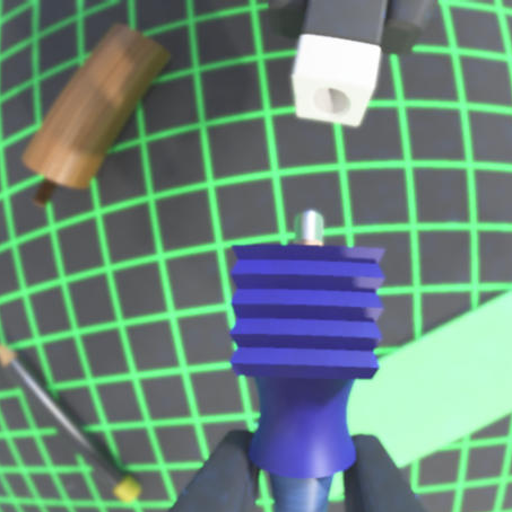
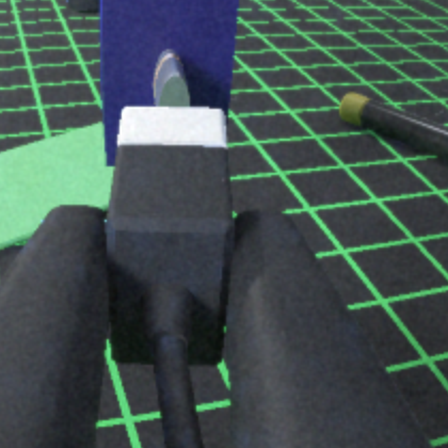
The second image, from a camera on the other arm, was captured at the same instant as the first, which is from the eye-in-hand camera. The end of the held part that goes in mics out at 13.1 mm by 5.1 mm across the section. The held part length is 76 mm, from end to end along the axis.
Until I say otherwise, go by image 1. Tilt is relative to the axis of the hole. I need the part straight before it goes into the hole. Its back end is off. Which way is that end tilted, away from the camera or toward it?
Toward the camera.
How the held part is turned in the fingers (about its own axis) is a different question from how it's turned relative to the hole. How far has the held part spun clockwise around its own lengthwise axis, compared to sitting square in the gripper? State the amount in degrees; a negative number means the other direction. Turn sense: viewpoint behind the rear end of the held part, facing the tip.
0
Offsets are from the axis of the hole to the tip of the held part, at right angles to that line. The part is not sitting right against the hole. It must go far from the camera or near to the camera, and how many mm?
Near to the camera, by 1.9 mm.
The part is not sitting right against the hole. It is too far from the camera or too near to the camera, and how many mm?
Too far from the camera, by 1.9 mm.
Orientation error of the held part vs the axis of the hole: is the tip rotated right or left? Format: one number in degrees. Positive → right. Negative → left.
-8
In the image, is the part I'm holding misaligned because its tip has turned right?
No
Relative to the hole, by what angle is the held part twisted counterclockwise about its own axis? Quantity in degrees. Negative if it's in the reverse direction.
0
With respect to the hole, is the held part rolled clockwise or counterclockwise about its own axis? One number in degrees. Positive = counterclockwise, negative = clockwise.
0
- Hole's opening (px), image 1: x=329, y=103
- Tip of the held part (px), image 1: x=309, y=219
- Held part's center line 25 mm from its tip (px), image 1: x=305, y=357
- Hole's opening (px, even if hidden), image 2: x=171, y=176
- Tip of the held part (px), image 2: x=173, y=109
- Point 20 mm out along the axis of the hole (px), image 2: x=173, y=104
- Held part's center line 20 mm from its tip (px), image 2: x=160, y=43
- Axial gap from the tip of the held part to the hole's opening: 22.0 mm
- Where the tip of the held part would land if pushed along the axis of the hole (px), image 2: x=172, y=188
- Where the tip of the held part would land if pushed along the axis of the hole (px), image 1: x=328, y=107
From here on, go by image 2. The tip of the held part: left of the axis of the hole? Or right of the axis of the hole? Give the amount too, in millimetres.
0.1 mm right
